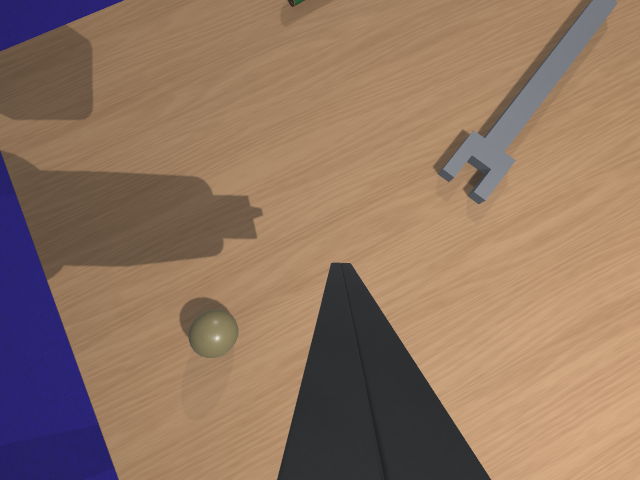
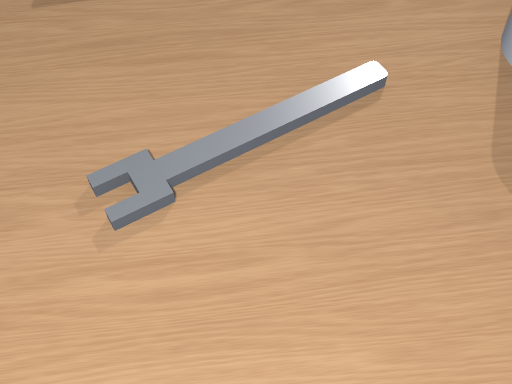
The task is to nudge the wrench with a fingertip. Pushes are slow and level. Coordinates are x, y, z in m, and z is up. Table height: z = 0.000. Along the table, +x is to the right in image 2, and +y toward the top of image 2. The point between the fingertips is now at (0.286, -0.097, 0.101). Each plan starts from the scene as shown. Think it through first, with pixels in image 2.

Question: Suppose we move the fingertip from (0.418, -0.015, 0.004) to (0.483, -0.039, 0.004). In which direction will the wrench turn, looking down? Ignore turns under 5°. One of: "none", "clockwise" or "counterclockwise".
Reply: Center of mass: (237, 138)
Path: (120, 142) to (211, 170)
Looking along the push, its line passes 0.031 m right of the center of mass.
Pushing on the right turns it counterclockwise.
Answer: counterclockwise

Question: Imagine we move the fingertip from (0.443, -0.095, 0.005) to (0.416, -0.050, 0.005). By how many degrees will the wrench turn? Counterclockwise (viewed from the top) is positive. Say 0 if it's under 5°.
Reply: Center of mass: (237, 138)
Path: (143, 242) to (110, 183)
Looking along the push, its line passes 0.092 m left of the center of mass.
Pushing on the left turns it clockwise.
Answer: -14

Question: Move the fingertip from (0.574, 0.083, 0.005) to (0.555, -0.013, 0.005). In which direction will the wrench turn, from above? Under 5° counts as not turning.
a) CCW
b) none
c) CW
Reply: Center of mass: (237, 138)
Path: (332, 43) to (314, 139)
Looking along the push, its line passes 0.053 m left of the center of mass.
Pushing on the left turns it clockwise.
Answer: c

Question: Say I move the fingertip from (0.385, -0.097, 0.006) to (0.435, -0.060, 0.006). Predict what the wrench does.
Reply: Center of mass: (237, 138)
Path: (51, 244) to (137, 195)
The line of the push goes through the center of mass.
That leaves almost no lever to turn it.
Answer: It slides along with almost no turn.

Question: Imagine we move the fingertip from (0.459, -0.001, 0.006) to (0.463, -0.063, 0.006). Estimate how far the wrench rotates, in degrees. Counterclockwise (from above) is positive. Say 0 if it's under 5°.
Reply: Center of mass: (237, 138)
Path: (179, 126) to (179, 198)
Looking along the push, its line passes 0.041 m right of the center of mass.
Pushing on the right turns it counterclockwise.
Answer: 17

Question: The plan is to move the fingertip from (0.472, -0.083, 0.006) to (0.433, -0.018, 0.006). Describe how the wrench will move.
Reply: Center of mass: (237, 138)
Path: (190, 225) to (140, 145)
Looking along the push, its line passes 0.061 m left of the center of mass.
Pushing on the left turns it clockwise.
Answer: It slides, and turns clockwise by about 25° (seen from above).

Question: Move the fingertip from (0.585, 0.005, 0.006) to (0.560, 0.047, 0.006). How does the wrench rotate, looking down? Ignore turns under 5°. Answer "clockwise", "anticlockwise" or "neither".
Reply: Center of mass: (237, 138)
Path: (356, 118) to (317, 75)
Looking along the push, its line passes 0.082 m right of the center of mass.
Pushing on the right turns it counterclockwise.
Answer: anticlockwise
